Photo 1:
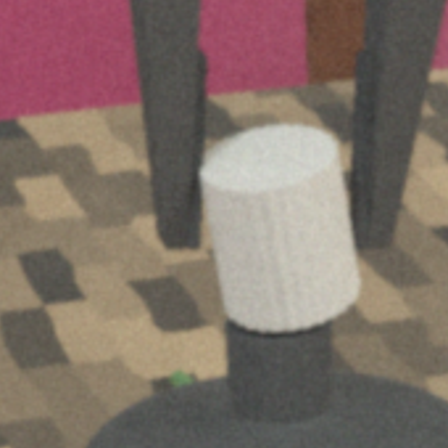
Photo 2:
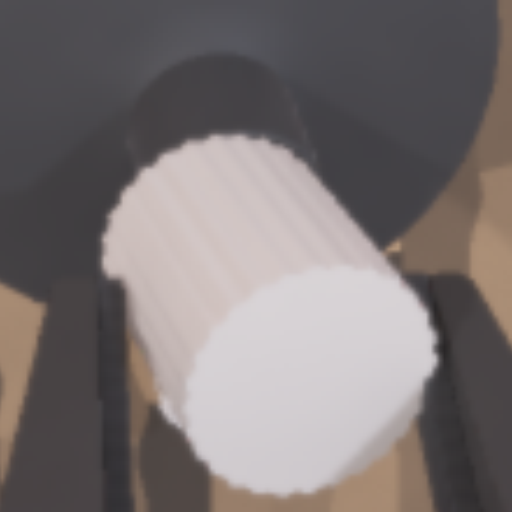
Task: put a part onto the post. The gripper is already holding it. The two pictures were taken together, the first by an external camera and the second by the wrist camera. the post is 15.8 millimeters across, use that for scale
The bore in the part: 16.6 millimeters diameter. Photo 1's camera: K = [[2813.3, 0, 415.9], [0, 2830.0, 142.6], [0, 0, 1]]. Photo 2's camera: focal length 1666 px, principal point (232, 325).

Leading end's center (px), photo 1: (292, 295)
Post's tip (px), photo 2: (237, 210)
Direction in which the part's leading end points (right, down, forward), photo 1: [0.13, 0.88, 0.45]
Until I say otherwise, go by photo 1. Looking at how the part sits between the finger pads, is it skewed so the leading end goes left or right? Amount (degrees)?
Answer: Right, 14°
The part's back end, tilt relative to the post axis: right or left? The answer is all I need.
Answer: Left
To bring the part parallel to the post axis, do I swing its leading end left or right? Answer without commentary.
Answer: Left
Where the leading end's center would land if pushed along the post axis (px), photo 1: (293, 316)
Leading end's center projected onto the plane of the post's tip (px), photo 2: (209, 220)
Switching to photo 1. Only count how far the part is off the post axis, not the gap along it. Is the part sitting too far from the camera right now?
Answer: Yes
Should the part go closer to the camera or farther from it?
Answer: Closer
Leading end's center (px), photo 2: (215, 243)
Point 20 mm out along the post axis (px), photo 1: (272, 190)
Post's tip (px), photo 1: (277, 320)
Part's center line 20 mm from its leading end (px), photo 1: (271, 175)
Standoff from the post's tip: 3.3 mm
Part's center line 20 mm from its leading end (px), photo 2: (299, 364)
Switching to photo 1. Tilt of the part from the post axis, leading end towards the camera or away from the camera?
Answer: Away
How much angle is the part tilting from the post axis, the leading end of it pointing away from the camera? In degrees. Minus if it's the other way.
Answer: +10
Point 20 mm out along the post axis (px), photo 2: (284, 359)
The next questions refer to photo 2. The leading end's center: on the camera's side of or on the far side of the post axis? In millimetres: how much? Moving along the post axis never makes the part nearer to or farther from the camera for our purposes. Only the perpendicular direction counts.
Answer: Far side, 0.2 mm
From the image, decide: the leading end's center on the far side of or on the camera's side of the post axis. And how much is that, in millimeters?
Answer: Far side, 0.2 mm
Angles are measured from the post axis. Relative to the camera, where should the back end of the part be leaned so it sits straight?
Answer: Away from the camera
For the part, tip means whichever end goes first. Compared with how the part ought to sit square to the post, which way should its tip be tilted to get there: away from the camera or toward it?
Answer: Toward it
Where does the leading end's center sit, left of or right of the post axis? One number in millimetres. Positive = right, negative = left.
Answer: -2.6
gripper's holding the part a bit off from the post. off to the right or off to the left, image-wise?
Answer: to the left
